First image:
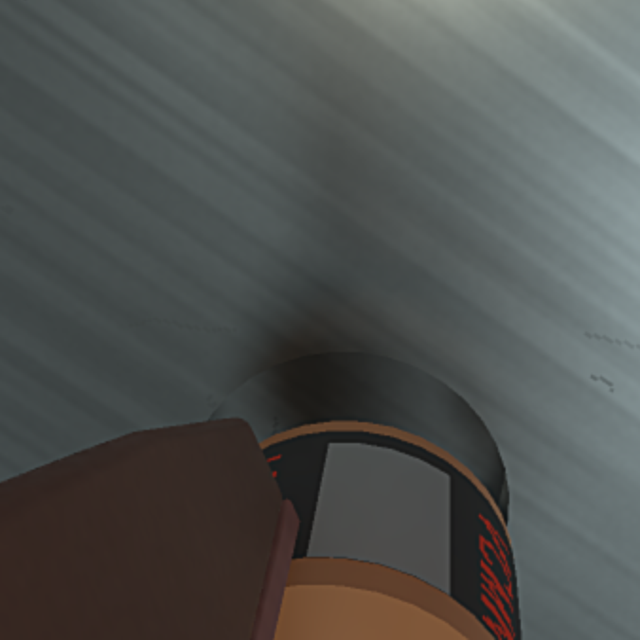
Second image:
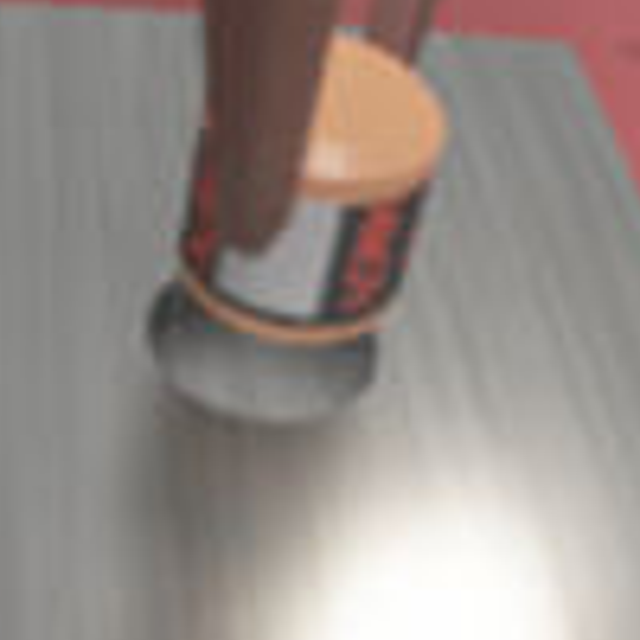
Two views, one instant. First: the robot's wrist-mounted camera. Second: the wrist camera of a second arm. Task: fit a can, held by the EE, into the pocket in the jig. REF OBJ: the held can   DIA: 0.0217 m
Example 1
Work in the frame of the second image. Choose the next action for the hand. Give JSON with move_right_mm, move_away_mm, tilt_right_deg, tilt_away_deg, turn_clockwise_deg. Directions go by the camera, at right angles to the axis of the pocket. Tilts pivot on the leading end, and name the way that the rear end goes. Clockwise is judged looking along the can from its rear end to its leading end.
{"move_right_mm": -0.9, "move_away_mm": 0.3, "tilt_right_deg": 0, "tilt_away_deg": 0, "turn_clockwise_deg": 0}
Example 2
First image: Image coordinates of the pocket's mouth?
(346, 503)
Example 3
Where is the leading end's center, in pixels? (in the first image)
(350, 558)
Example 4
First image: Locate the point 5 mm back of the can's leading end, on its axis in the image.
(344, 600)
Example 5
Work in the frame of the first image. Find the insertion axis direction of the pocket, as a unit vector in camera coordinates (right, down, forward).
[0.00, -0.25, 0.97]
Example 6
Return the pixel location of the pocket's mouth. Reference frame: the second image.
(264, 336)
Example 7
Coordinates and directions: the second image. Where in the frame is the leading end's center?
(285, 279)
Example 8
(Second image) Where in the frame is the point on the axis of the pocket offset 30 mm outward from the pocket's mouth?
(319, 88)
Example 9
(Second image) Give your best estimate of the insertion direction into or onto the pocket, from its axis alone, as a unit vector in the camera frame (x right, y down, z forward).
[-0.16, 0.71, 0.68]
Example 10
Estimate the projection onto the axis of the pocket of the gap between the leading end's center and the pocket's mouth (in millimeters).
7.9 mm
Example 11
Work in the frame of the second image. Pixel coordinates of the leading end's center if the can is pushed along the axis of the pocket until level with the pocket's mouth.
(272, 340)
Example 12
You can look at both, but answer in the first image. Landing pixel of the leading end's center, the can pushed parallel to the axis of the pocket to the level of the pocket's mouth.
(358, 500)
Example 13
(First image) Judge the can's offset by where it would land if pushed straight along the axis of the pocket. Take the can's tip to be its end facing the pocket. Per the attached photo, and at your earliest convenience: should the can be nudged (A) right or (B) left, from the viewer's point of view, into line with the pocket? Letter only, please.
B
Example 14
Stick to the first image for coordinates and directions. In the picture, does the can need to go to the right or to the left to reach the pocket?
It needs to go to the left.
